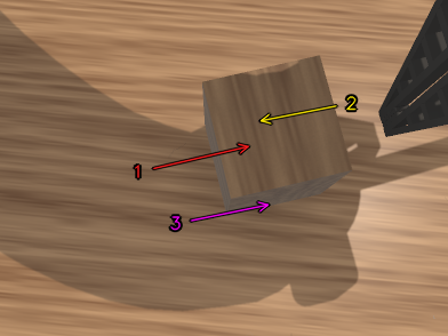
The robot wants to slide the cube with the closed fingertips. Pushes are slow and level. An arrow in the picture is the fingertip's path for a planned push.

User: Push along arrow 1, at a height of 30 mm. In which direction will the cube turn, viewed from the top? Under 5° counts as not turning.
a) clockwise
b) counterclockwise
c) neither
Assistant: c
